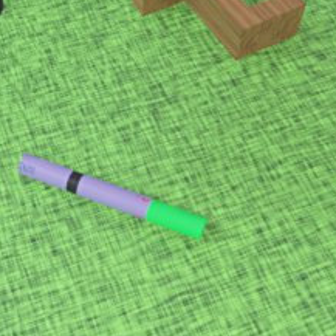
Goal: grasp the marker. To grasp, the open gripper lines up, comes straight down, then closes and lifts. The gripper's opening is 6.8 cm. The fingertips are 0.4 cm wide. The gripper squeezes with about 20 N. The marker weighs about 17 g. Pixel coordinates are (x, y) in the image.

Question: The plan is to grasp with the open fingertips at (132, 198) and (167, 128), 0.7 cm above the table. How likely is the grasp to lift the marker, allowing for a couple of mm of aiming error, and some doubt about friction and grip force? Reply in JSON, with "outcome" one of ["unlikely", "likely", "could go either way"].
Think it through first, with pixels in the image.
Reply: Way in: a finger hits the marker at (127, 195).
Answer: {"outcome": "unlikely"}
